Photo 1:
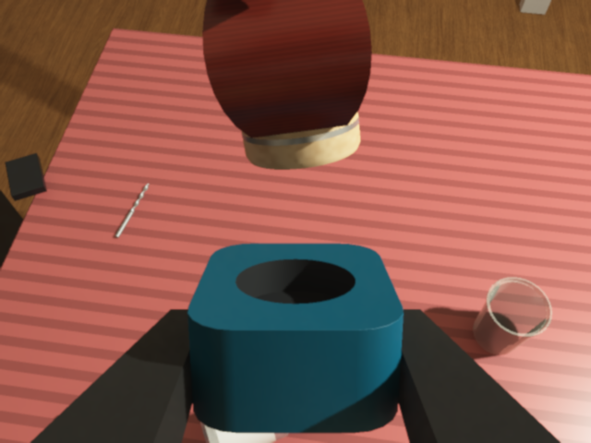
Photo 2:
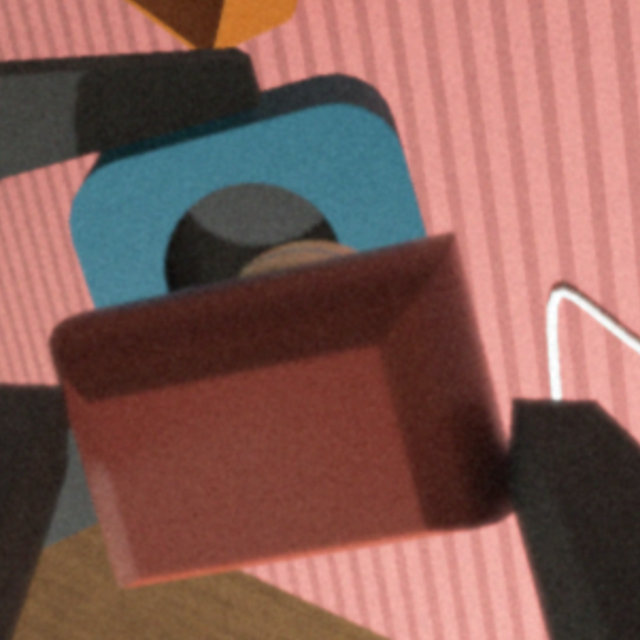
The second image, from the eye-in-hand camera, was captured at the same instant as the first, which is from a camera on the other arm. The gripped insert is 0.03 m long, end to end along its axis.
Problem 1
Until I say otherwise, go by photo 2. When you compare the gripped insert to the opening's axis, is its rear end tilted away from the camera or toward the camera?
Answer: Toward
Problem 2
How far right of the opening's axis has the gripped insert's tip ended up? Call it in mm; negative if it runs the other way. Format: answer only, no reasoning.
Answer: +6.9
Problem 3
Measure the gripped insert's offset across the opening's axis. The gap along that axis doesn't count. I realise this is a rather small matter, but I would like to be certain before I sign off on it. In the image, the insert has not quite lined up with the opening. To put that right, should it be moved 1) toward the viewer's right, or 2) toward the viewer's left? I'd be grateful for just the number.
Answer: 2
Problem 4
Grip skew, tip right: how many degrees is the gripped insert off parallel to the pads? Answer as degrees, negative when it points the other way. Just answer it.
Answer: +10
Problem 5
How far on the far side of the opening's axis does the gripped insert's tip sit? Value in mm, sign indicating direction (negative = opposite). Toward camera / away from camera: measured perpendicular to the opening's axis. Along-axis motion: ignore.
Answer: -0.9
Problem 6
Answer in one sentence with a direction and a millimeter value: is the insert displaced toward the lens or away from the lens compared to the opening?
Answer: It is displaced 0.9 mm toward the lens.
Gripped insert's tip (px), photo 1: [303, 151]
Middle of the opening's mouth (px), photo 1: [295, 279]
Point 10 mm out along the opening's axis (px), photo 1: [295, 220]
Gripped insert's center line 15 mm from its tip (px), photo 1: [291, 59]
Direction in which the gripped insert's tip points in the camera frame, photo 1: [0.13, 0.91, 0.40]
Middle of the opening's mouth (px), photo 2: [253, 269]
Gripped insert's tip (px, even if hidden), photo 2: [318, 338]
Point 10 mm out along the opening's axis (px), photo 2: [249, 303]
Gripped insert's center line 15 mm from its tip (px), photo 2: [290, 394]
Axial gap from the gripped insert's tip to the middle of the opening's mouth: 20.1 mm
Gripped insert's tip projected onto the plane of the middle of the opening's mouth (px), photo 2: [317, 264]
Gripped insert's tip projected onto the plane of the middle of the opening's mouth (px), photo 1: [302, 264]
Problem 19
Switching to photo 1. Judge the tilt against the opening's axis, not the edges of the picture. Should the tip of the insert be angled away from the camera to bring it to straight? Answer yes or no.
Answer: no
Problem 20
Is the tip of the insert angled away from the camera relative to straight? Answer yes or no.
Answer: yes
